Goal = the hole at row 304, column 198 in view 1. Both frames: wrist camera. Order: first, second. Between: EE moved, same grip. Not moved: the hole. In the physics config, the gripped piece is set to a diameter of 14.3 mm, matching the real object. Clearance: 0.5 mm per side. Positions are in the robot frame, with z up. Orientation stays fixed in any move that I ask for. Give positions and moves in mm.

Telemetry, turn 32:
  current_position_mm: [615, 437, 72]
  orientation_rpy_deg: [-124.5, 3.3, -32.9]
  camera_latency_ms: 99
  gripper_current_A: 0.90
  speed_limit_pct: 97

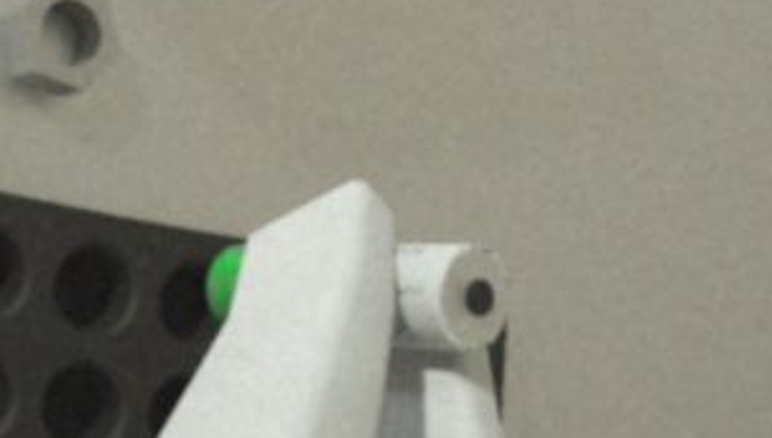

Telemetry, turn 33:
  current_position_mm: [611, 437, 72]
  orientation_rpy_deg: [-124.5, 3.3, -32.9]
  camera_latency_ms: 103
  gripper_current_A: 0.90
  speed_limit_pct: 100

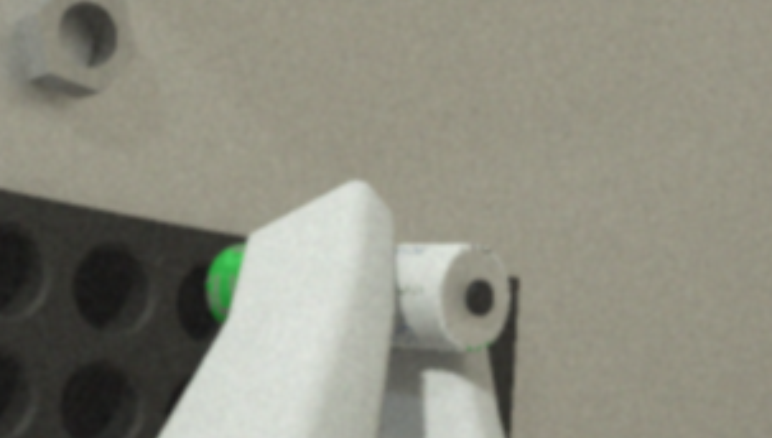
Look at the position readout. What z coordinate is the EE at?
72 mm

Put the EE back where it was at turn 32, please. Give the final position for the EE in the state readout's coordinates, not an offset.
[615, 437, 72]
